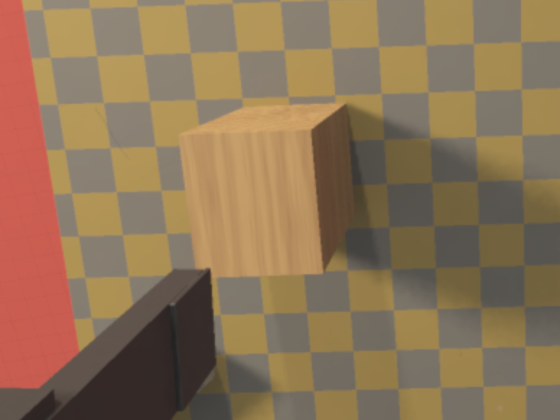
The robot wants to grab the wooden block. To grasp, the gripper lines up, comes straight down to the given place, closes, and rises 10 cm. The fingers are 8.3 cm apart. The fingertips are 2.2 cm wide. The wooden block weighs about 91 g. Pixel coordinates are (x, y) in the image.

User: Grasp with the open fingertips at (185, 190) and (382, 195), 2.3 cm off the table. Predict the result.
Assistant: It's held firmly, and lifts cleanly.
